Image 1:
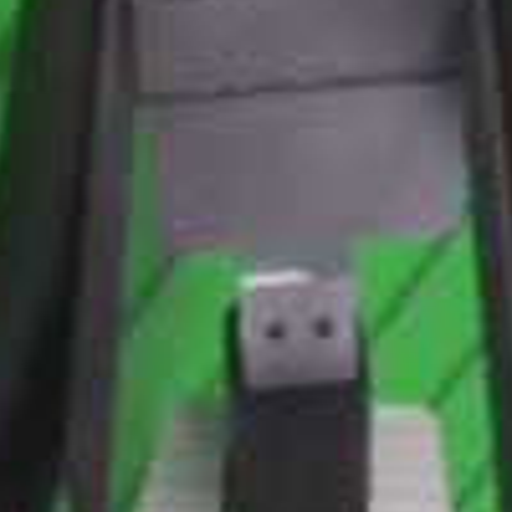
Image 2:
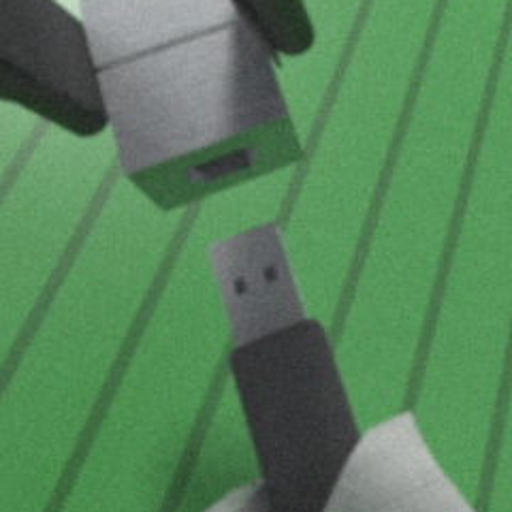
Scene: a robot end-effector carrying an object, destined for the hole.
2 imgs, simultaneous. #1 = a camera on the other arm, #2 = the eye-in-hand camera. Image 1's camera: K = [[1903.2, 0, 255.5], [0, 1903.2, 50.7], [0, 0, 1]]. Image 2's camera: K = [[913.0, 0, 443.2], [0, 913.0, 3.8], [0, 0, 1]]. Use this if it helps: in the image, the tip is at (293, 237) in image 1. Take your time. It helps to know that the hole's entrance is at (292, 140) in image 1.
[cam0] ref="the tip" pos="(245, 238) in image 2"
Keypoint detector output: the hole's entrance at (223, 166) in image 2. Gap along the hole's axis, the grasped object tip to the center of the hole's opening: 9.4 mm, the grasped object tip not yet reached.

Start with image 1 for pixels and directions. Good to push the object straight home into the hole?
Yes. It's lined up and straight, so push it straight in.
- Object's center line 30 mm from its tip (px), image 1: (299, 490)
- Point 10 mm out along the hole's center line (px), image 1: (294, 242)
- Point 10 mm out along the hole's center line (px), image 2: (247, 243)
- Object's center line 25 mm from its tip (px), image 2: (314, 457)
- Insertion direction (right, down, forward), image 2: [-0.38, -0.84, 0.39]
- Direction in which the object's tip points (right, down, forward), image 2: [-0.38, -0.84, 0.39]
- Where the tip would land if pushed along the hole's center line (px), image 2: (222, 166)
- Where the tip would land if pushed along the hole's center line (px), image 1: (291, 141)
